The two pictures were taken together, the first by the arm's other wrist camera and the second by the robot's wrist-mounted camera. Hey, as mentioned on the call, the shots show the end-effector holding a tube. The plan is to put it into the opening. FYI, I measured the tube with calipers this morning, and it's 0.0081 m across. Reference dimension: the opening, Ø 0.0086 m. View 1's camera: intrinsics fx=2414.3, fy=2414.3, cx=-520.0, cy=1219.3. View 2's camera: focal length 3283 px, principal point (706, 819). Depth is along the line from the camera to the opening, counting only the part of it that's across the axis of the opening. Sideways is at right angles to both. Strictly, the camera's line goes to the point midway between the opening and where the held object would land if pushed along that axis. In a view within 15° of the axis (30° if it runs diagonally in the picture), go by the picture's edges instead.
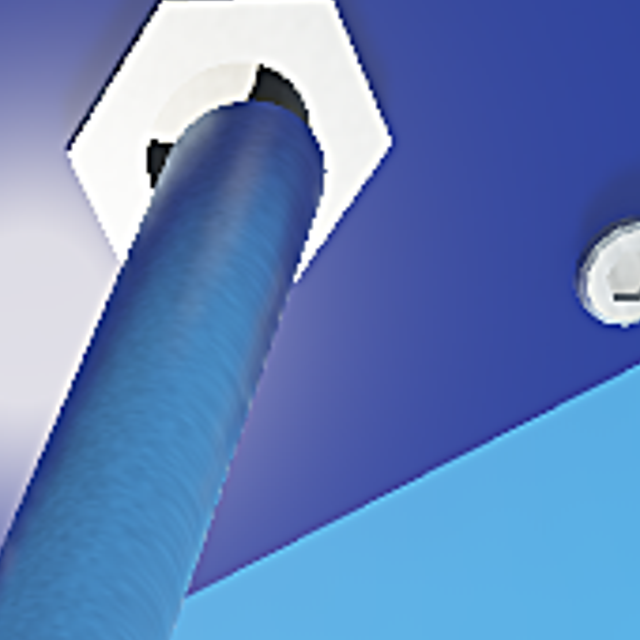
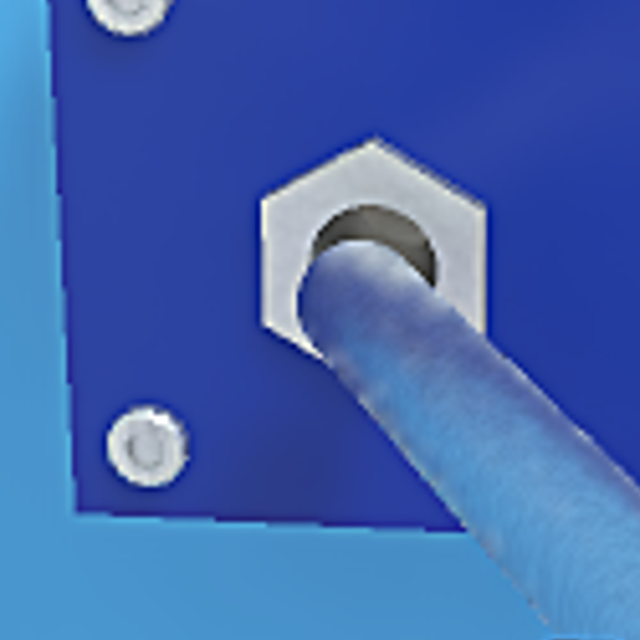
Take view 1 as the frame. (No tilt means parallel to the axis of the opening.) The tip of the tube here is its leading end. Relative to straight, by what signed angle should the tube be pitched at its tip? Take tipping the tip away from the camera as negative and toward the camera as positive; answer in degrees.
-3°

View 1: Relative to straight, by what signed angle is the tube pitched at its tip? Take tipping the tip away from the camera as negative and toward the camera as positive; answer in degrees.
+3°

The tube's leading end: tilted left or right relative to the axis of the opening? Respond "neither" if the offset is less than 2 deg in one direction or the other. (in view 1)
right

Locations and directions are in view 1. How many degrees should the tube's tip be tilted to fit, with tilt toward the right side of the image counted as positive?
-21°

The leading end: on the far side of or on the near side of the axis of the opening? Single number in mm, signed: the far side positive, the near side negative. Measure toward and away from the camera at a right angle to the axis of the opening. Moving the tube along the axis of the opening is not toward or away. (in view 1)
-0.1
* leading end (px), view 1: (244, 178)
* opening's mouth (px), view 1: (228, 148)
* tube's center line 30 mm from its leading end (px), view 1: (118, 505)
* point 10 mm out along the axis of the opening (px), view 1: (253, 195)
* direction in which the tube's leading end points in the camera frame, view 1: [0.37, -0.73, 0.57]
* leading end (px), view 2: (358, 302)
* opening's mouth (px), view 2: (373, 268)
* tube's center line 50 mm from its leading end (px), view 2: (572, 531)
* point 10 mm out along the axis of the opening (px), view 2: (351, 314)
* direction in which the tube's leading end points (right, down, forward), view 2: [-0.31, -0.37, 0.87]
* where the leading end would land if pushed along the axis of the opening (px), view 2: (373, 270)
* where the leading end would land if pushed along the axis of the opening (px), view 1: (227, 146)
